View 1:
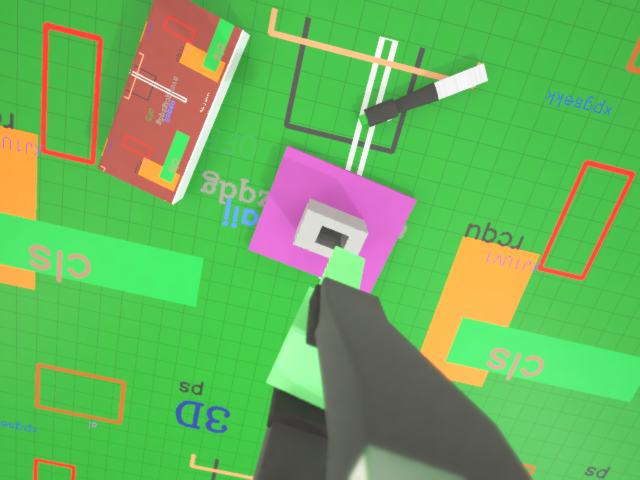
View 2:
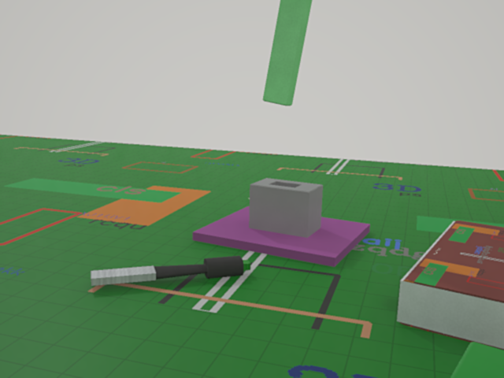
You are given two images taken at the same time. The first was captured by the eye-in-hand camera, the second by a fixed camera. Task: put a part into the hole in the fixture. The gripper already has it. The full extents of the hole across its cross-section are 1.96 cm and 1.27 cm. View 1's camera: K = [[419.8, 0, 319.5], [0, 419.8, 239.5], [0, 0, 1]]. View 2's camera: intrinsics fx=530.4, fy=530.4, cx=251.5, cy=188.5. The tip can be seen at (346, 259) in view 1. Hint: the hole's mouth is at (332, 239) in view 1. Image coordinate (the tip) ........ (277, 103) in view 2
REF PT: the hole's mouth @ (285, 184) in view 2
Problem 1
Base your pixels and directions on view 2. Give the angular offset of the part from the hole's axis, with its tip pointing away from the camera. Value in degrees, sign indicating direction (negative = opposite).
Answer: 0.7

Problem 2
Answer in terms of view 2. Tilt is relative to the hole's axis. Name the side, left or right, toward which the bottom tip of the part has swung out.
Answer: left

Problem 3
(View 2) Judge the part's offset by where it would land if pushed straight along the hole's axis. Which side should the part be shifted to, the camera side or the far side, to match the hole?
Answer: The far side, 7.3 mm.

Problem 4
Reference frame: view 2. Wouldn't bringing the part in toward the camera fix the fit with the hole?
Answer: No

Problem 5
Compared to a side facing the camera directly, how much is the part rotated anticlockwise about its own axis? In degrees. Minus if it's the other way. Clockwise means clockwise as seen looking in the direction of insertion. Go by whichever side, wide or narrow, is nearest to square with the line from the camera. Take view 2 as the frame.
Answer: -23.1

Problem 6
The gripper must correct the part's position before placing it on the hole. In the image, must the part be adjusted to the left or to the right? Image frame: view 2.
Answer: To the right

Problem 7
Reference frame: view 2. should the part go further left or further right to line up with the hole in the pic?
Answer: further right
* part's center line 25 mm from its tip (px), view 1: (341, 278)
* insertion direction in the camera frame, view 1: [0.02, -0.32, 0.95]
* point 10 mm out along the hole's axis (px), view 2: (285, 170)
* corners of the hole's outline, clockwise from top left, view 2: (268, 184), (276, 181), (301, 184), (294, 187)
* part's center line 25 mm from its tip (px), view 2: (284, 65)
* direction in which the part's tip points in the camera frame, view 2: [-0.17, 0.96, 0.23]
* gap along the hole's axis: 55.8 mm
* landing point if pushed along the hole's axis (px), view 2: (274, 186)
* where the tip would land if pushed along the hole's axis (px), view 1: (343, 228)
